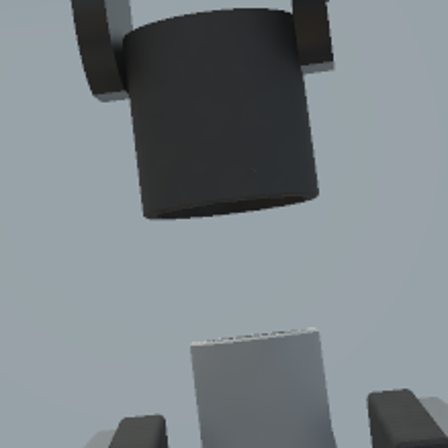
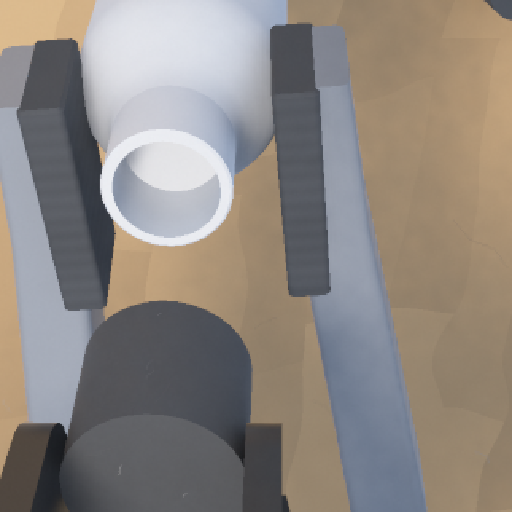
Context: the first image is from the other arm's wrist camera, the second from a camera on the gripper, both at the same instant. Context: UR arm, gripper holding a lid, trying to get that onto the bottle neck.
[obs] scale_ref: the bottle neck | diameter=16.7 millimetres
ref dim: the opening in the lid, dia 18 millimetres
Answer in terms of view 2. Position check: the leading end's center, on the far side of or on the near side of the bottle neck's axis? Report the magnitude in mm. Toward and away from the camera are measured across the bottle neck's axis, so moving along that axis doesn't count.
Far side, 16.1 mm

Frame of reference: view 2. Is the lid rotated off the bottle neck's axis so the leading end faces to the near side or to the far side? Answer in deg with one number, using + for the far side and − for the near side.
0
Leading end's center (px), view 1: [231, 207]
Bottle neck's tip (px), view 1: [253, 335]
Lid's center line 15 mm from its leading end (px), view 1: [215, 83]
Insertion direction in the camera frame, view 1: [0.12, 0.99, -0.12]
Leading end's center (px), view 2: [168, 369]
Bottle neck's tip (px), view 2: [166, 190]
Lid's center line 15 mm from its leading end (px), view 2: [158, 448]
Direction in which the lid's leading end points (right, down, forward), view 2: [-0.01, -0.62, 0.79]
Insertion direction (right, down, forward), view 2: [-0.01, -0.62, 0.79]
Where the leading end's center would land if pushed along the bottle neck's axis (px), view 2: [176, 299]
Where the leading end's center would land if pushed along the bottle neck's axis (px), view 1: [247, 338]

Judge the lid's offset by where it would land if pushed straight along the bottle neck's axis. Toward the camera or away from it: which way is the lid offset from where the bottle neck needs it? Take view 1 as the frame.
Toward
